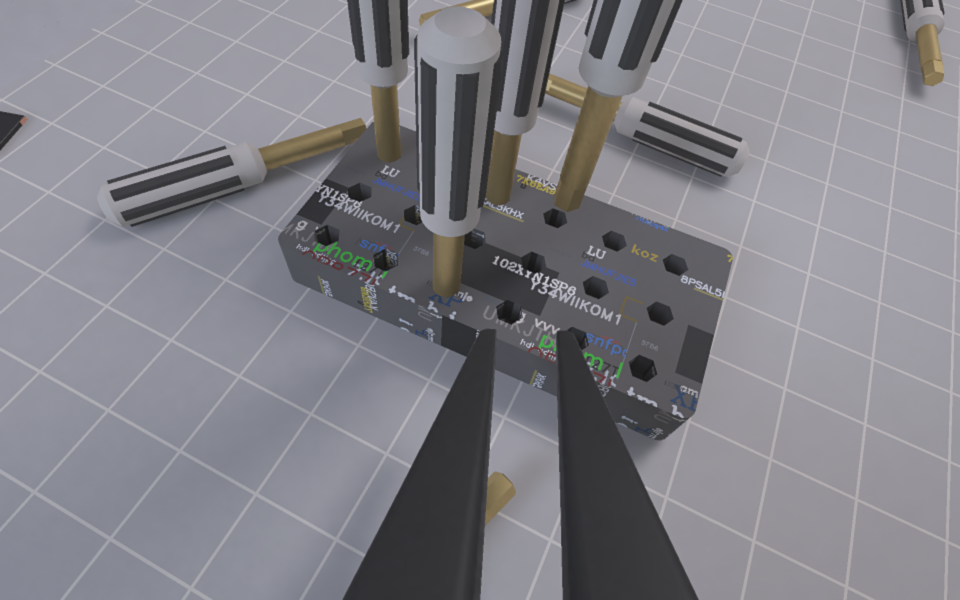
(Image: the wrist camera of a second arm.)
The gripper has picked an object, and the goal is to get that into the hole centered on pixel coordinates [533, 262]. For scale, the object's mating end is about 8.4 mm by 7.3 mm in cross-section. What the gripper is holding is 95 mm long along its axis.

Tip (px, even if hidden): (566, 202)
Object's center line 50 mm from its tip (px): (619, 48)
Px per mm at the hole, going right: 3.2
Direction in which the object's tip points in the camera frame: [-0.10, 0.51, 0.85]
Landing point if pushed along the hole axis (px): (552, 246)
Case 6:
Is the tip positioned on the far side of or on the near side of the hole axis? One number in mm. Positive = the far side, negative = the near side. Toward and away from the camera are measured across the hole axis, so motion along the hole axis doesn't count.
8
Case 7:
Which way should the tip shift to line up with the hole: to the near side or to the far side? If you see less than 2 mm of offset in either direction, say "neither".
Near side
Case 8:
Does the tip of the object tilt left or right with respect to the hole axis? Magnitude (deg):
Left, 1 degree
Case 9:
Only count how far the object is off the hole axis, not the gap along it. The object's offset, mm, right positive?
4 mm
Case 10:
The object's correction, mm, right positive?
-4 mm
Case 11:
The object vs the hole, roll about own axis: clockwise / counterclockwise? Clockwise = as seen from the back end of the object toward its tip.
Clockwise
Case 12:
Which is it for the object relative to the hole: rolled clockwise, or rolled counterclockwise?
Clockwise
